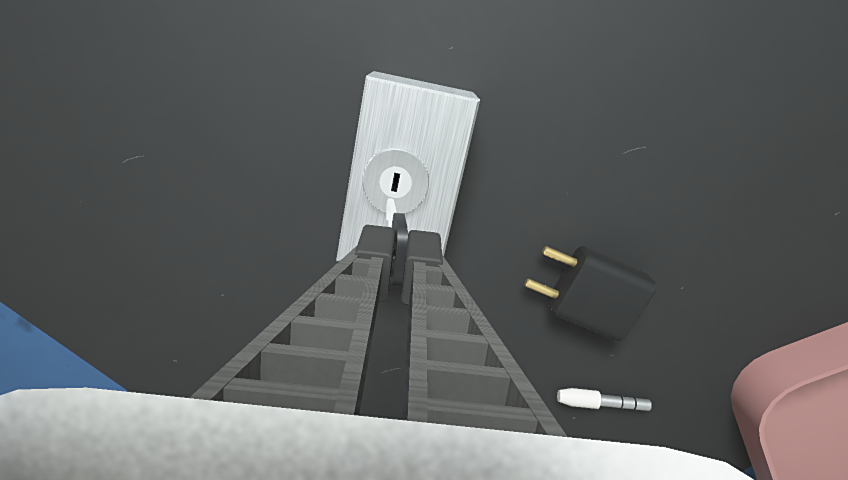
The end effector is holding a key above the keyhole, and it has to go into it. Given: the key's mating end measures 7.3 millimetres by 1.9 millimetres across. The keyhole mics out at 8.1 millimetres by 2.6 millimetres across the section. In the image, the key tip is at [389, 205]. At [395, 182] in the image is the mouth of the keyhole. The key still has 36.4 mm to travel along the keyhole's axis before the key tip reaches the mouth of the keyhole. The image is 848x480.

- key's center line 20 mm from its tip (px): [393, 227]
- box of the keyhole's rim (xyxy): [390, 172, 400, 192]
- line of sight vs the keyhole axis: 14°
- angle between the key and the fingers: 8°
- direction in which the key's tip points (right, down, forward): [-0.12, -0.41, 0.90]
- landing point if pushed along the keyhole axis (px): [394, 181]
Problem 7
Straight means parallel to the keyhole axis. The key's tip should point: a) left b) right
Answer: b
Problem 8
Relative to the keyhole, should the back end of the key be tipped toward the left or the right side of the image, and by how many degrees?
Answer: Toward the left side, 7 degrees
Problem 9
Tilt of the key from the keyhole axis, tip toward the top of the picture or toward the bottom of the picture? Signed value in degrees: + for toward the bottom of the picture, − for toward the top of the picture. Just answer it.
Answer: -4
